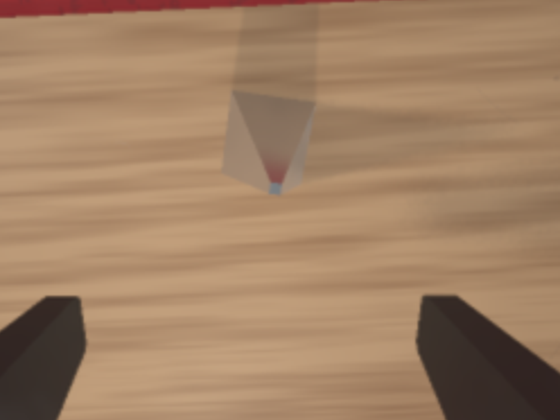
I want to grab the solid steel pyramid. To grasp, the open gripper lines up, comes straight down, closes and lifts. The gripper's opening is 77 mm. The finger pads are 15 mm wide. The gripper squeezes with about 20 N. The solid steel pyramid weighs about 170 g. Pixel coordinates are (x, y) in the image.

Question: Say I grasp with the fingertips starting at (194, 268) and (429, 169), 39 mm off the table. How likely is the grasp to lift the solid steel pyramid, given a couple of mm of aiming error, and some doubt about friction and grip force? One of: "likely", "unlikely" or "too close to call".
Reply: unlikely
